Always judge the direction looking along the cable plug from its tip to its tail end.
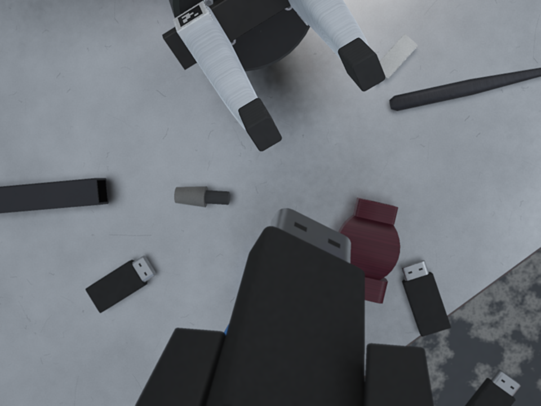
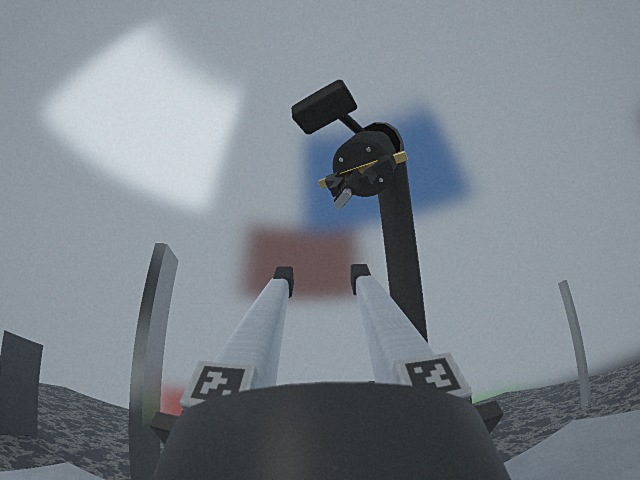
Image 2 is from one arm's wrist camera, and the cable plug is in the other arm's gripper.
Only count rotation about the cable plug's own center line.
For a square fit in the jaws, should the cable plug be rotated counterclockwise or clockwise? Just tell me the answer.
Clockwise

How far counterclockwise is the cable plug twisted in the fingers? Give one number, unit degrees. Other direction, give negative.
31

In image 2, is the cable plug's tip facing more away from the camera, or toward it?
Toward
